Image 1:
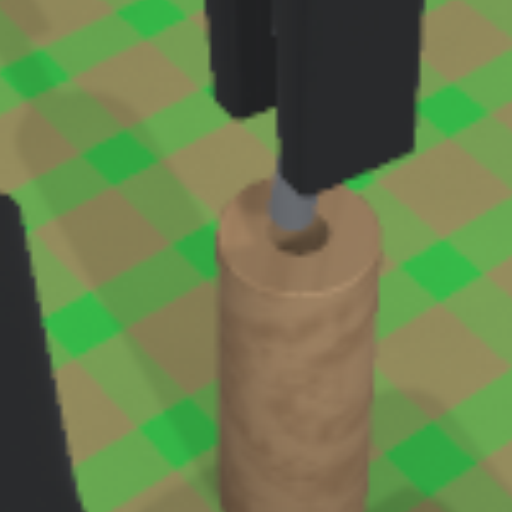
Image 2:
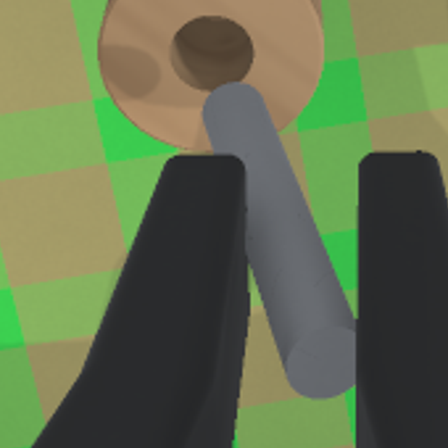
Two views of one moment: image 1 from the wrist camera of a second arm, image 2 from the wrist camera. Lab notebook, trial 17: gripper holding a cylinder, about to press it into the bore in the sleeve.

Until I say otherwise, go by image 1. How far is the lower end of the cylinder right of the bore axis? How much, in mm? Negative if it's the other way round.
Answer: -1

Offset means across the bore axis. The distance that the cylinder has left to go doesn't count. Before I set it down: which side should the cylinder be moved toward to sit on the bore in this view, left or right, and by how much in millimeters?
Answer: Right, 1 millimeter

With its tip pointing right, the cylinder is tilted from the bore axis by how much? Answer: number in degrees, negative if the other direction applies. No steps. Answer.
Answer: -6

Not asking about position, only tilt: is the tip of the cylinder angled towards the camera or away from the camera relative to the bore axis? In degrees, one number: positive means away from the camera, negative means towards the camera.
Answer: +9

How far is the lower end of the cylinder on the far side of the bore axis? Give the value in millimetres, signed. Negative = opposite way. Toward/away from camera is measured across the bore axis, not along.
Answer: -3

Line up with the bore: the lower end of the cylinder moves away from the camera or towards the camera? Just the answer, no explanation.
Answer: Away
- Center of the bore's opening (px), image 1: x=298, y=232
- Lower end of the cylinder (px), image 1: x=291, y=211
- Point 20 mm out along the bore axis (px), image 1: x=301, y=118
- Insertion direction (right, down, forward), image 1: [0.02, 0.80, 0.61]
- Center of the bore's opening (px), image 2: x=211, y=53
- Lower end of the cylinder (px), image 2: x=233, y=111
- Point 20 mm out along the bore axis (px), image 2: x=201, y=153
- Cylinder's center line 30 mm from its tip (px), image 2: x=299, y=287
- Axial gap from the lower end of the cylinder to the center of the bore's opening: 7 mm
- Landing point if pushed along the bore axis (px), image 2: x=235, y=77
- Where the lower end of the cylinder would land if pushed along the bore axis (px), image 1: x=290, y=250

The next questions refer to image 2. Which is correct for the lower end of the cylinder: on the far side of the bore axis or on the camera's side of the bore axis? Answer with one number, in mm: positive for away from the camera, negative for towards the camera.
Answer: +2

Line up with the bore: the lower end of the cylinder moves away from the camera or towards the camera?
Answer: Towards
